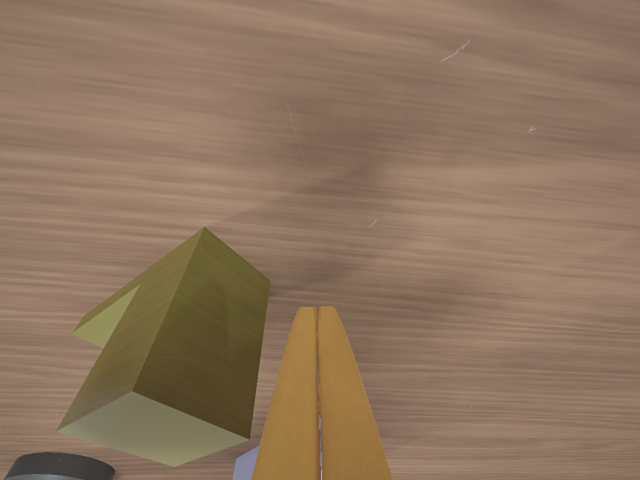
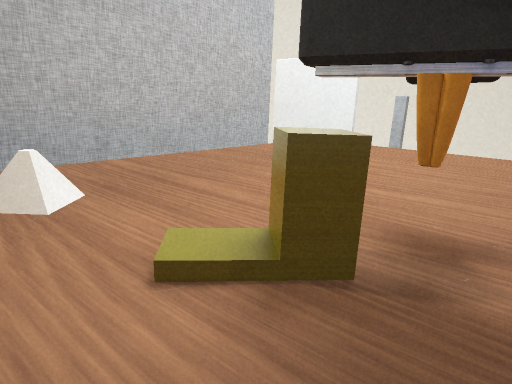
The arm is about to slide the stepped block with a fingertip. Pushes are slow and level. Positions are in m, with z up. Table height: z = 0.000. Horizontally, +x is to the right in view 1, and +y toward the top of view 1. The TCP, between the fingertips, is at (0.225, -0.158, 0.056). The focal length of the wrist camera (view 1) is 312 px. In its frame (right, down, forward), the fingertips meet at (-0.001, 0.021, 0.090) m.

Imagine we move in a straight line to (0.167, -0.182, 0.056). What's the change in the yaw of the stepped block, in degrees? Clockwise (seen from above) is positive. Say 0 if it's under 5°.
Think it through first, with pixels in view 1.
The push goes from (316, 313) to (143, 364).
In view 1, it goes mostly left.
The center of mass is at (180, 333). Projected to the push's height, it's at (157, 392).
The push's line passes above the center of mass.
Pushing left, above the center of mass, turns it counterclockwise.
Answer: -19

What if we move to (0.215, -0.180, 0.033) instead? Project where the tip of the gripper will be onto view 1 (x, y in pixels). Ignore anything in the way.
(288, 302)

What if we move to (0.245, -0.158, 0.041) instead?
(376, 275)
